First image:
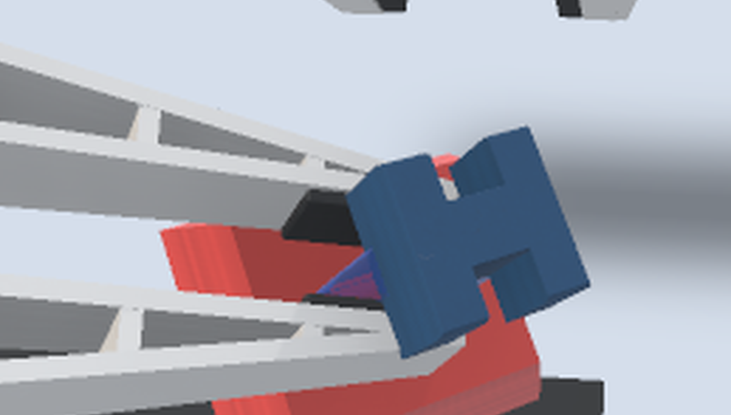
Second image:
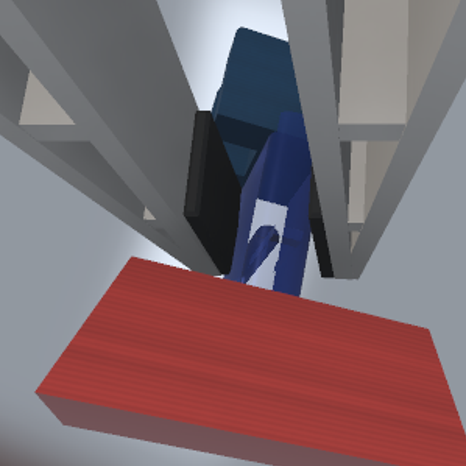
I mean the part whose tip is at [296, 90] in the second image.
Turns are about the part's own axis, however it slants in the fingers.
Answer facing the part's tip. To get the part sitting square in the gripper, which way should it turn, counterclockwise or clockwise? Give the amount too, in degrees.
clockwise, 22°
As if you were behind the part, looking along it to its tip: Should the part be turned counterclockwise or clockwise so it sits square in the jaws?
counterclockwise
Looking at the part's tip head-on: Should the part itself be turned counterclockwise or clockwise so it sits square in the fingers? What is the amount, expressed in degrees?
clockwise, 22°
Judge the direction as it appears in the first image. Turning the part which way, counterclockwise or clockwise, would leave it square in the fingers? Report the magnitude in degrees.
clockwise, 22°
